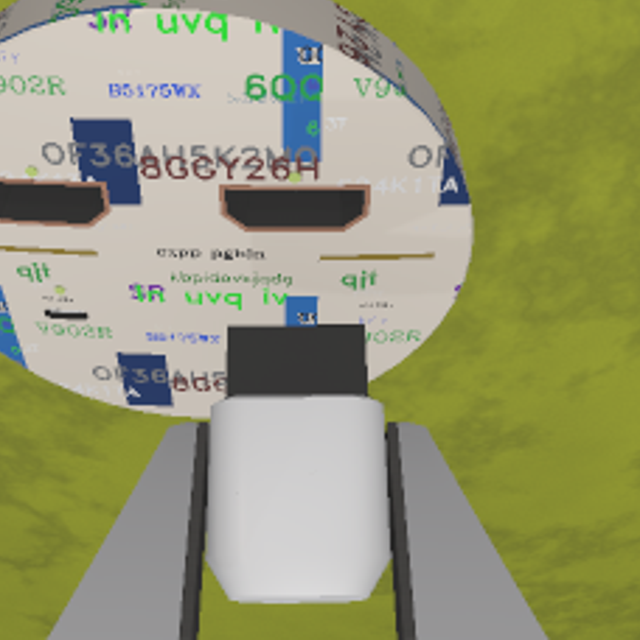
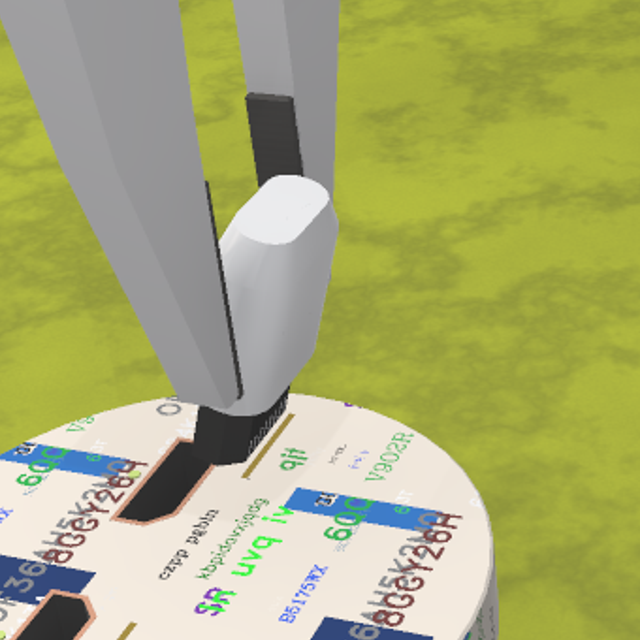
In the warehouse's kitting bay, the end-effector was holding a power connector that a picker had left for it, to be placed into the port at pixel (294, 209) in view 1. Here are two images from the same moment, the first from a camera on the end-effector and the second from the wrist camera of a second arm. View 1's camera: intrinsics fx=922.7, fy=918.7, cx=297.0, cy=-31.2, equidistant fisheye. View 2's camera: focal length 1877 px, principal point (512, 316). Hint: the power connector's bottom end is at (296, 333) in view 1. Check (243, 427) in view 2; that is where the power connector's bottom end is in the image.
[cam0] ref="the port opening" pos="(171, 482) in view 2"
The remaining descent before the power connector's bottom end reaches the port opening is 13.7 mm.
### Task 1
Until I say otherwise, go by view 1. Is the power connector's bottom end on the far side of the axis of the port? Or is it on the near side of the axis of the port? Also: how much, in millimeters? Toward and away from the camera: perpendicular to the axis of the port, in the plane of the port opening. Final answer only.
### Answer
15.4 mm to the far side
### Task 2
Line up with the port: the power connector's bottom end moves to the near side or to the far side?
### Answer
Near side
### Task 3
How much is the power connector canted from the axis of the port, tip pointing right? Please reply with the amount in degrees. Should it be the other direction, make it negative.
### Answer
-1
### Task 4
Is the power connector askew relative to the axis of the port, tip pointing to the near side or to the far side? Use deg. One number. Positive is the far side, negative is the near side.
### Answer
-17
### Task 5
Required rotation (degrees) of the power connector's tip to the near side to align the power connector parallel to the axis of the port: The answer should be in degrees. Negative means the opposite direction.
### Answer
-17
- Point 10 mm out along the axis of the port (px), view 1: (294, 253)
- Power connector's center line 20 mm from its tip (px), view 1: (297, 450)
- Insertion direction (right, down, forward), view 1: [0.00, -0.47, 0.88]
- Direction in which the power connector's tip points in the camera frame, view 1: [-0.01, -0.70, 0.71]
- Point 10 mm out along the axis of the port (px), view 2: (162, 433)
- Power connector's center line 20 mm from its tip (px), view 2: (260, 332)
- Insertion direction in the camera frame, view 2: [0.06, 0.85, 0.52]
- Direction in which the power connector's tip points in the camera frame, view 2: [-0.22, 0.78, 0.58]
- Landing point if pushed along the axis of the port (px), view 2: (254, 495)
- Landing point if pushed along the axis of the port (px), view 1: (296, 273)
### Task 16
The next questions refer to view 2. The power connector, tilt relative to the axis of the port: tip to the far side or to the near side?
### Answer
Far side
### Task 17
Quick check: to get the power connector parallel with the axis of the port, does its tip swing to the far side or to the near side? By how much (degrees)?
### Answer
9° to the near side
